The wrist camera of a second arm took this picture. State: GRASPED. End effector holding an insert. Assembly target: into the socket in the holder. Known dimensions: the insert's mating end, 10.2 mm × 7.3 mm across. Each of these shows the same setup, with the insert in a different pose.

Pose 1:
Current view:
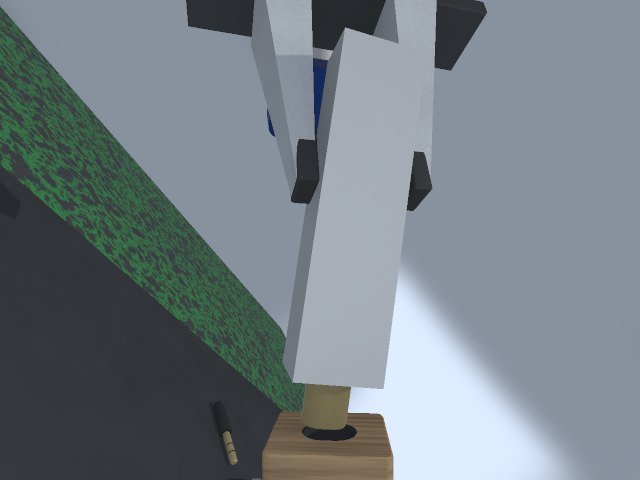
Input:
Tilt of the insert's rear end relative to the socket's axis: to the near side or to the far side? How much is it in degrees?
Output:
1° to the far side

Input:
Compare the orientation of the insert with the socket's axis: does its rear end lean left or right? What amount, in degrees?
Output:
8° right

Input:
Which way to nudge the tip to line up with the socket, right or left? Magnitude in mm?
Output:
1.4 mm right

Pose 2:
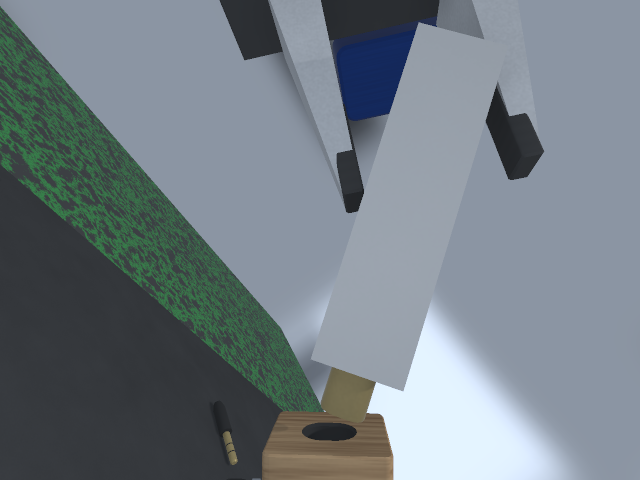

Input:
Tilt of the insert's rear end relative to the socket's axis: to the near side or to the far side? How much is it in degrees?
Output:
1° to the far side

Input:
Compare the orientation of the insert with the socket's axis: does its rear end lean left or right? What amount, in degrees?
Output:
17° right

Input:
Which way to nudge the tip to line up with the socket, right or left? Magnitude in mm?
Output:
2.7 mm left

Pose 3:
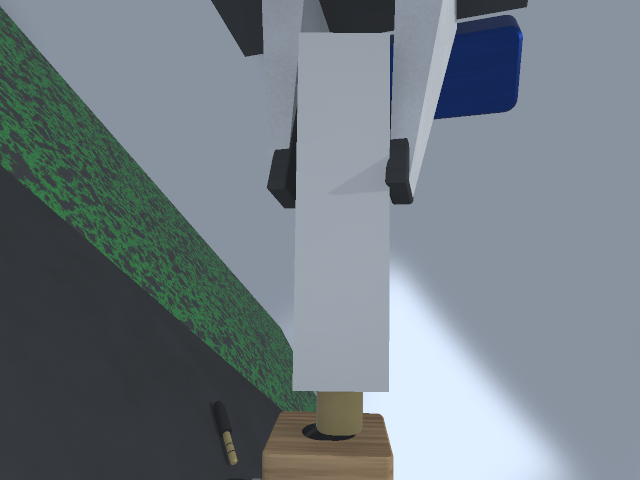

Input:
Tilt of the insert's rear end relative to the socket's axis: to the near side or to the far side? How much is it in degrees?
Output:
0°

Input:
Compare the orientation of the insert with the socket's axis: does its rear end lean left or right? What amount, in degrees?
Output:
0°

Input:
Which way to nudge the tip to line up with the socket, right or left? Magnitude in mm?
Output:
2.2 mm left

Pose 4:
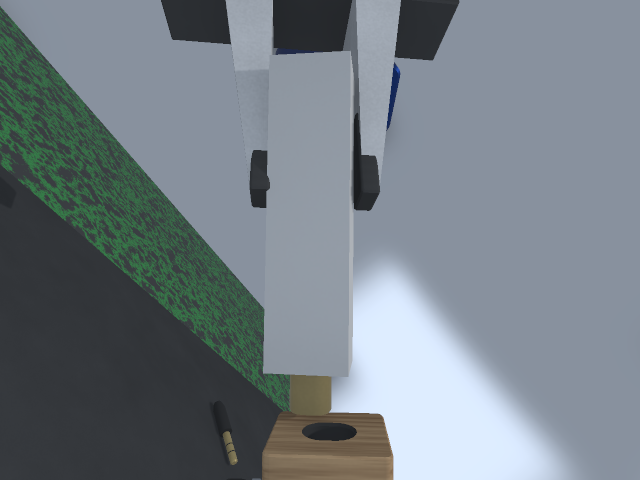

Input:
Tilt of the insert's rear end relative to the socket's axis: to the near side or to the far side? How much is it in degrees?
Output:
0°

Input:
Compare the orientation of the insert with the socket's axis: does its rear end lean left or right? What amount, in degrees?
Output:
0°

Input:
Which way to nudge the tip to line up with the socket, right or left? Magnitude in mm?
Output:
4.5 mm right

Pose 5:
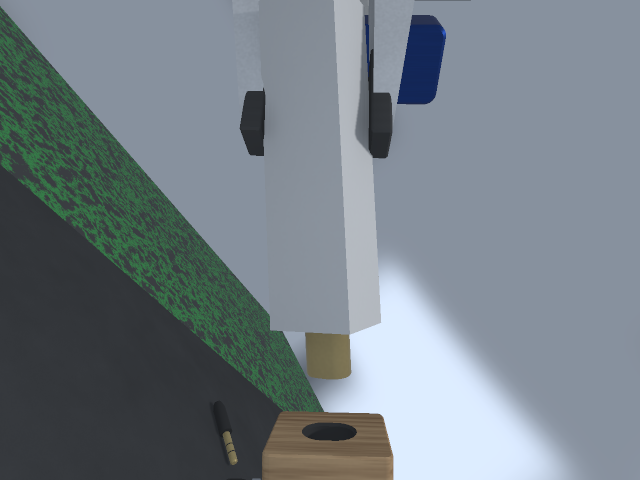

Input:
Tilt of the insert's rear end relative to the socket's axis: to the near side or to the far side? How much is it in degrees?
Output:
0°

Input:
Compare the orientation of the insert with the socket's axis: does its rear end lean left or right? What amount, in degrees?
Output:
3° left

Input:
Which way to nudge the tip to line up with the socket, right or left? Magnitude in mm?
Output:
0.2 mm right

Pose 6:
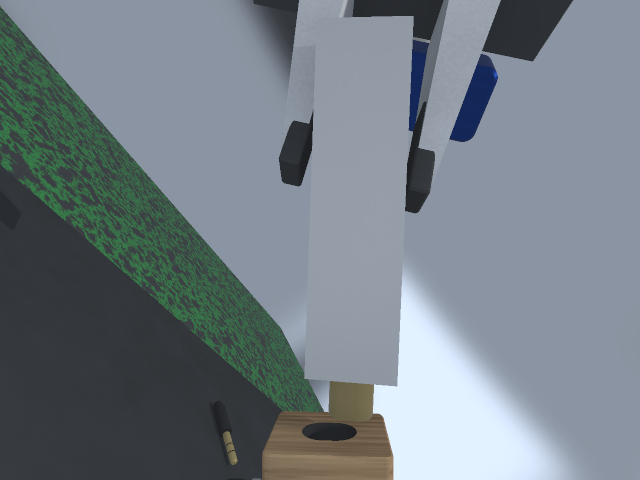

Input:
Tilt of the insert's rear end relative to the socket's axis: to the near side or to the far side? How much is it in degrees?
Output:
6° to the near side

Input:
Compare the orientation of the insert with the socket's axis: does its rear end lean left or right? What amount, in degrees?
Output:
2° right

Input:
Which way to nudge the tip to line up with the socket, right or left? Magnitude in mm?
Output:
4.7 mm left

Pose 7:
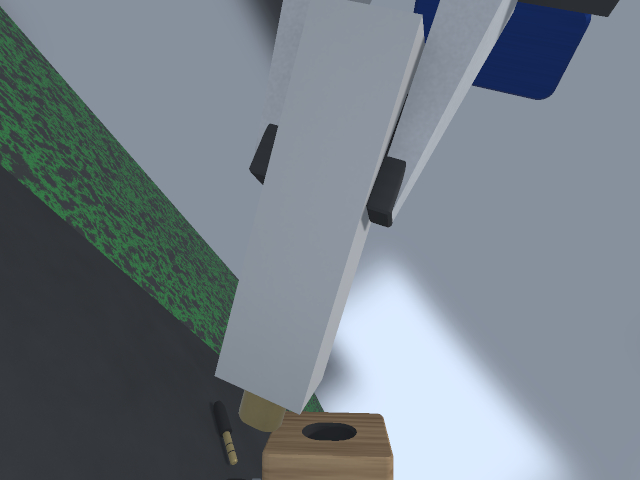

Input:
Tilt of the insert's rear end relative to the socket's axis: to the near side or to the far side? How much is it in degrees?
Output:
15° to the near side

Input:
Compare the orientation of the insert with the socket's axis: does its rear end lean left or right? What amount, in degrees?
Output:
14° right

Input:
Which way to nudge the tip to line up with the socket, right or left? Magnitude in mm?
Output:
15.5 mm right

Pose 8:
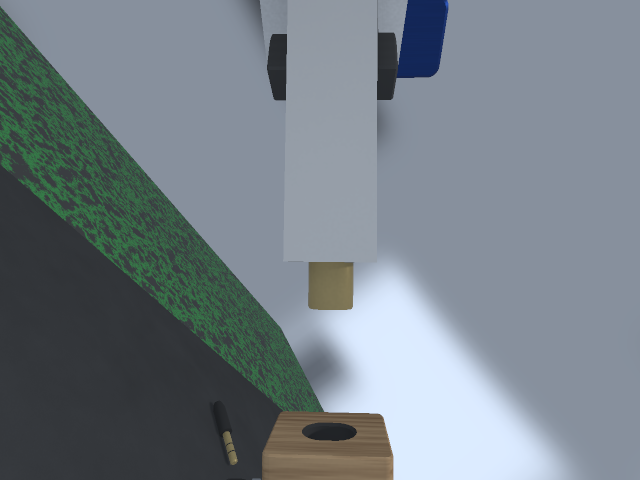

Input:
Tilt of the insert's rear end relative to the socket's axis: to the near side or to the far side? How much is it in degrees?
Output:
0°

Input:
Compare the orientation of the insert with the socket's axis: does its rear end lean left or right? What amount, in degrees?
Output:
0°

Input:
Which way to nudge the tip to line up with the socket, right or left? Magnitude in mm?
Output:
0.0 mm
